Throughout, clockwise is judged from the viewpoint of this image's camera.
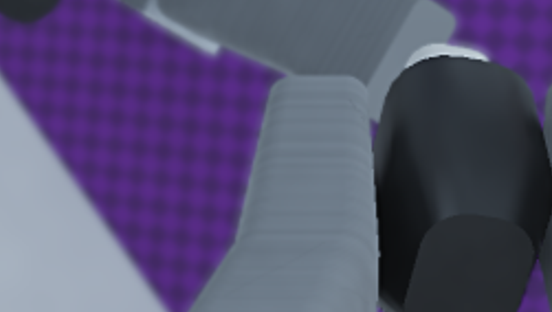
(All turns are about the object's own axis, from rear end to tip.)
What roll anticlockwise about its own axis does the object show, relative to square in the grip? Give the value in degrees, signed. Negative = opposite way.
-11

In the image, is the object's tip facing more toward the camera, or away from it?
away

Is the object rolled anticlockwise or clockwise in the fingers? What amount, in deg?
11° clockwise
